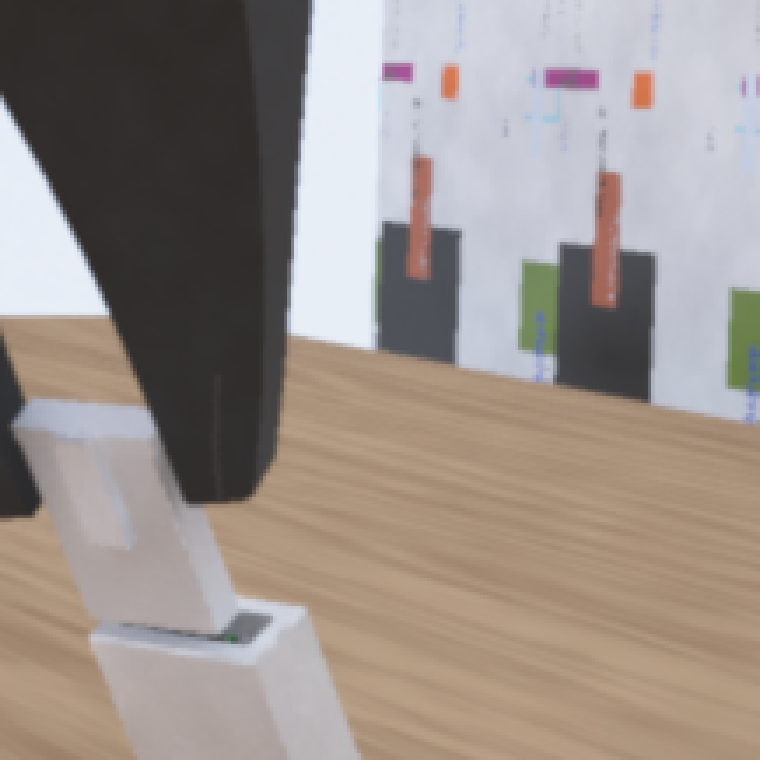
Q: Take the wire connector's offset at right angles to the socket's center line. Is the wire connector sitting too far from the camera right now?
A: Yes
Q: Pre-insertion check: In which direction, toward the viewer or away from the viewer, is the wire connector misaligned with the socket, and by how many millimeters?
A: Away from the viewer, 1.0 mm
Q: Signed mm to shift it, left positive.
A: -2.7 mm
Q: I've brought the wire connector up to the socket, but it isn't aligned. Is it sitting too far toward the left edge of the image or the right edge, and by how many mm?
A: The left edge, 2.7 mm
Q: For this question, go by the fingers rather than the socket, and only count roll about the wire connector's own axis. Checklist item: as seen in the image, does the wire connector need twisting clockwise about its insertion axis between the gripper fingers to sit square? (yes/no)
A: No
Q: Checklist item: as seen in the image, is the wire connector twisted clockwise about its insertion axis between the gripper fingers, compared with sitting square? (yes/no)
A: Yes
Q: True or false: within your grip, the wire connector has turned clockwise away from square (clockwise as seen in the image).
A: True
